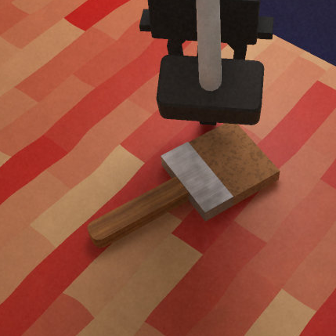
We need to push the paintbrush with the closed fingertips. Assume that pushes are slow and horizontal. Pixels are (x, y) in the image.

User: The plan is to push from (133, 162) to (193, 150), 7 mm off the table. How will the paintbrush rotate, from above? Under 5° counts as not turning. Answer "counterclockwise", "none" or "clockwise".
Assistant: clockwise
